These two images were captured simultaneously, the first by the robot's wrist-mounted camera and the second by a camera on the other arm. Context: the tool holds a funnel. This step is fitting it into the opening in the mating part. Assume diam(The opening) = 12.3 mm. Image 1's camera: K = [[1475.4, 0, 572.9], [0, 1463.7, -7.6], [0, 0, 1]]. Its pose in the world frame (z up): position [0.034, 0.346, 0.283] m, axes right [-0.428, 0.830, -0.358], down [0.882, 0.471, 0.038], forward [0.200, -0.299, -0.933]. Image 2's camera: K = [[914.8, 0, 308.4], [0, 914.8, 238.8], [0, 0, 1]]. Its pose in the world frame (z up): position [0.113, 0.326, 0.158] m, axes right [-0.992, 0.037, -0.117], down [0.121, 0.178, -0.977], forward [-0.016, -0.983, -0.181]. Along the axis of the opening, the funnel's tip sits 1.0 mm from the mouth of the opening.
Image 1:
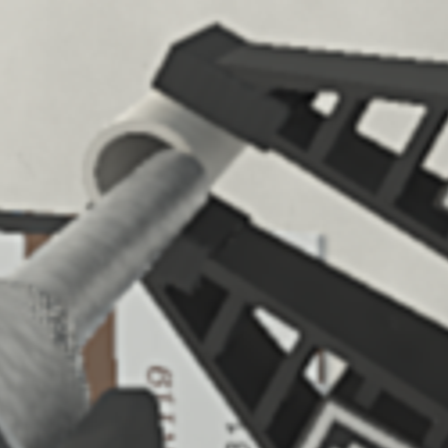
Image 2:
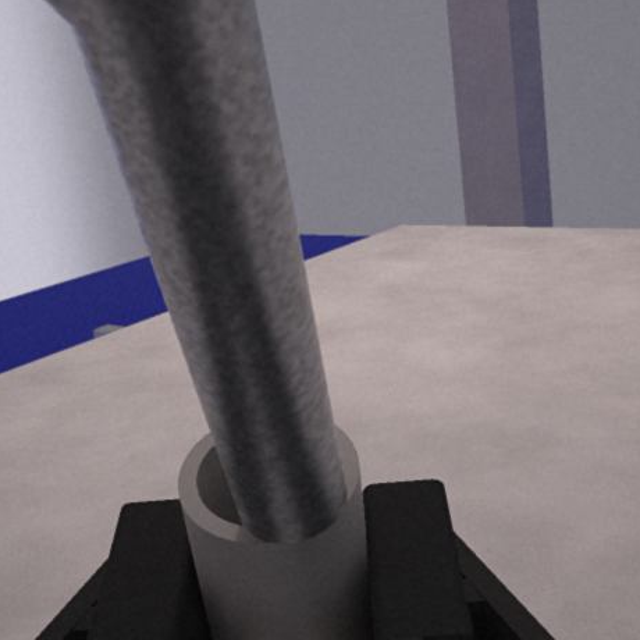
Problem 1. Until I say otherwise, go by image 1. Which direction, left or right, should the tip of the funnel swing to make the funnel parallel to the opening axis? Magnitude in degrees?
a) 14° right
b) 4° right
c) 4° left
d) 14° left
c
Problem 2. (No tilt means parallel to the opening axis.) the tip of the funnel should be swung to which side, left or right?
left
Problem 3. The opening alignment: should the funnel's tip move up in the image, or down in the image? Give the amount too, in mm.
up, 0.3 mm
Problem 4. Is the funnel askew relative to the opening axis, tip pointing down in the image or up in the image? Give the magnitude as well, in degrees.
up, 4°
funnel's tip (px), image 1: (176, 181)
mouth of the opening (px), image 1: (140, 176)
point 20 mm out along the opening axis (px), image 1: (81, 230)
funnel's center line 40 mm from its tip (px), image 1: (28, 327)
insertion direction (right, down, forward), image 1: [0.06, -0.19, 0.98]
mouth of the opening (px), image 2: (268, 470)
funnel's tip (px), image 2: (293, 500)
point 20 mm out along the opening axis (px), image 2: (236, 272)
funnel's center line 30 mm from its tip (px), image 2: (203, 161)
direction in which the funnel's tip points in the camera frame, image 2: [0.18, 0.86, 0.47]
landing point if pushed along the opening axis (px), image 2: (294, 509)
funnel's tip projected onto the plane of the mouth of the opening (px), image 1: (179, 179)
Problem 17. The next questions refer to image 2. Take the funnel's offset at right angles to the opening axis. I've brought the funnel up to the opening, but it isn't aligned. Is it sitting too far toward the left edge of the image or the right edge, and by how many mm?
The right edge, 1.6 mm
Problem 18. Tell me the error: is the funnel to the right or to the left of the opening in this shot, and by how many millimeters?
To the right, 1.6 millimeters
